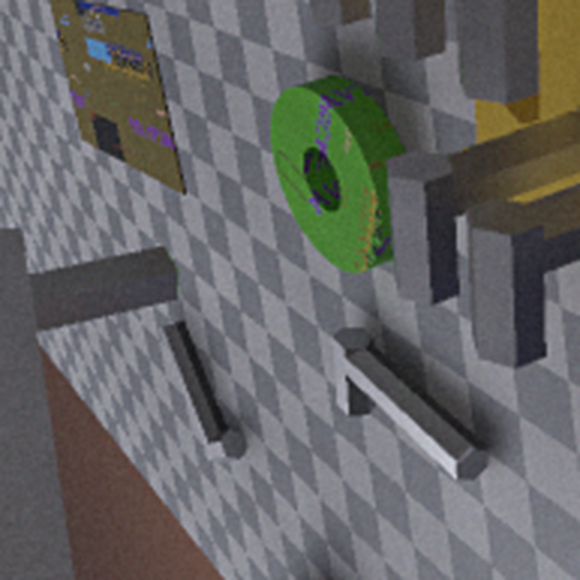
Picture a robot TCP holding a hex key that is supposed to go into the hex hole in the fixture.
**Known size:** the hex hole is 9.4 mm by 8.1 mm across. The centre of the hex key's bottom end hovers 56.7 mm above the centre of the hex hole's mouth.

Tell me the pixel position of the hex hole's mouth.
[519, 95]
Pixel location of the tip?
[166, 273]
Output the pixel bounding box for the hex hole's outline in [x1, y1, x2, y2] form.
[499, 66, 539, 123]
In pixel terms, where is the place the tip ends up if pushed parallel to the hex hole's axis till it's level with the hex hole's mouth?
[499, 155]
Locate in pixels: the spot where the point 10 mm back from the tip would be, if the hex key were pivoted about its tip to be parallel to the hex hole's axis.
[101, 295]
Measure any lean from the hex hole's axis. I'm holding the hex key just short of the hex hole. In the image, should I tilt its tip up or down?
Up
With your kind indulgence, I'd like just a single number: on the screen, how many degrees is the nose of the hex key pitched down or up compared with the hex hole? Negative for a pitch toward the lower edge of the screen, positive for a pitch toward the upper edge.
-6.0°
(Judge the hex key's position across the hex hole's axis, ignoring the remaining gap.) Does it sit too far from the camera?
Yes.
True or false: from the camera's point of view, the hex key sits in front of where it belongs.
False
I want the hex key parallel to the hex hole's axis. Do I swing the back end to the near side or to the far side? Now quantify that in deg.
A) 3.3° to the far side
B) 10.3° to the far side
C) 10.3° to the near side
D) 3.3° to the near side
B
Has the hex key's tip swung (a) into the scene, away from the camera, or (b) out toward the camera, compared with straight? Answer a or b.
a
